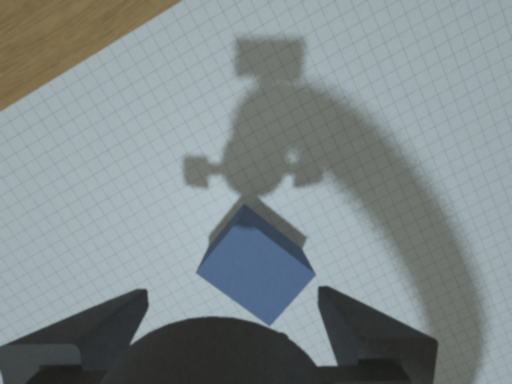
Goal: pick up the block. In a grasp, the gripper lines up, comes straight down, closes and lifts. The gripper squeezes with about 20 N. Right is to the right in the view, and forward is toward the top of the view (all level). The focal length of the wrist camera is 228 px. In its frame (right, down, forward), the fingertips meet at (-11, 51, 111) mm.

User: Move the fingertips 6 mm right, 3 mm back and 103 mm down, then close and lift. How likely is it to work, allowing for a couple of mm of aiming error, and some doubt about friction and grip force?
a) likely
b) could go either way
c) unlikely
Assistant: c
